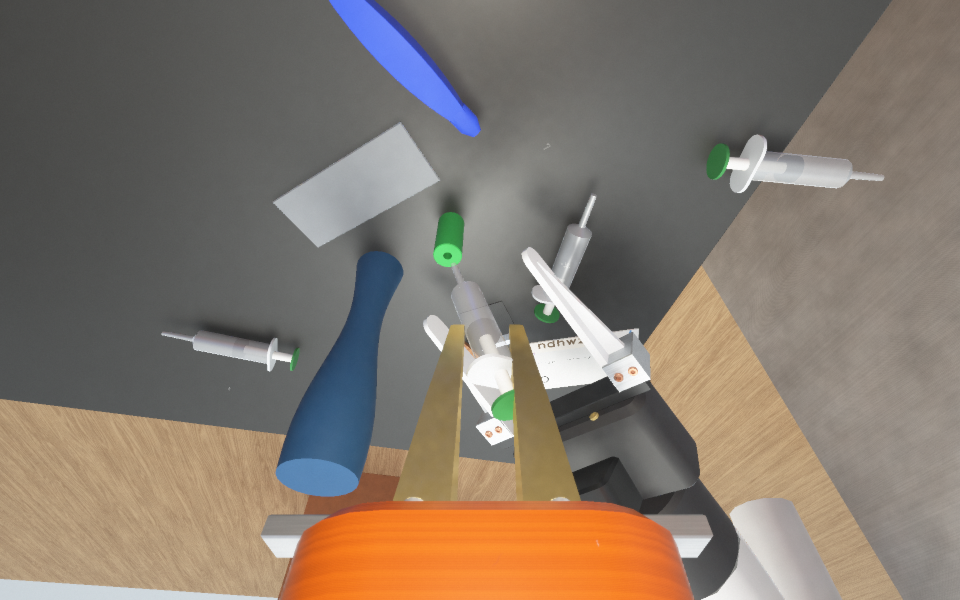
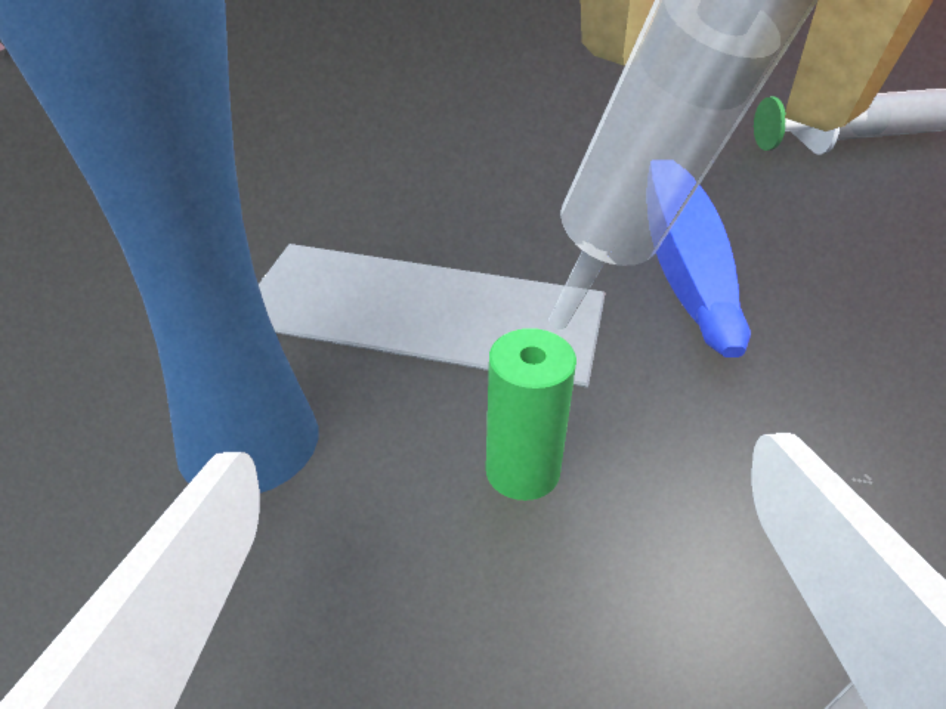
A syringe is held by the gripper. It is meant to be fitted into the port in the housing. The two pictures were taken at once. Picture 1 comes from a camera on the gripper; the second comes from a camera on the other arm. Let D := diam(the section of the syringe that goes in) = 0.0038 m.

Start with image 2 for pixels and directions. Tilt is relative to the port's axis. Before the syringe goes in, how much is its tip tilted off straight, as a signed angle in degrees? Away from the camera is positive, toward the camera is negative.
+11°

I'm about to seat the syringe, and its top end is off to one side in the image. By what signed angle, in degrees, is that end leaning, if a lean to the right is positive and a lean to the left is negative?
14°

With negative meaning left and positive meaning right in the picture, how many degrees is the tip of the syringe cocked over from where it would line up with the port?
-14°

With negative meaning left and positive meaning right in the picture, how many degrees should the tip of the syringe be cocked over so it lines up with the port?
14°

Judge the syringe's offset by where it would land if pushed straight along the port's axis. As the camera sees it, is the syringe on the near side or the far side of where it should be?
the near side

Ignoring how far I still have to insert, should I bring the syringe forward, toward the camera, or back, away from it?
I should bring it back.

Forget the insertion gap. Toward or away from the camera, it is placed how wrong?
Too much toward the camera

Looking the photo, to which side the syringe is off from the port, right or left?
Right

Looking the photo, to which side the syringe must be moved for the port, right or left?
Left
